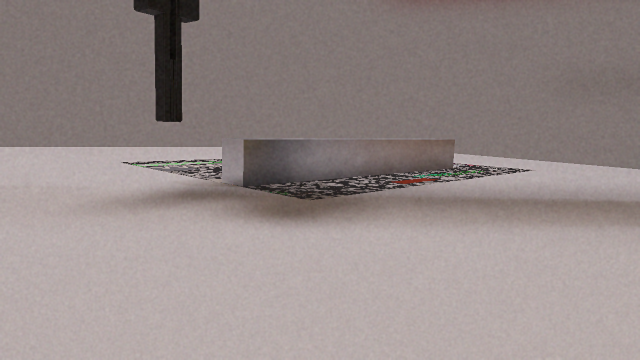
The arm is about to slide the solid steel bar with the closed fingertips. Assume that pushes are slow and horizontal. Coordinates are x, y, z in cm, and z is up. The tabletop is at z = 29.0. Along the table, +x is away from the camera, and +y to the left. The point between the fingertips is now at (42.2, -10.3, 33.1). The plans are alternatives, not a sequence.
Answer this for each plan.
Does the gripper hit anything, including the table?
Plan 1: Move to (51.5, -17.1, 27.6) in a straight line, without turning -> Yes
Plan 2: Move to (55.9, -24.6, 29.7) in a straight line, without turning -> Yes
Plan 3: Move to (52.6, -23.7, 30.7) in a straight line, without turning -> Yes
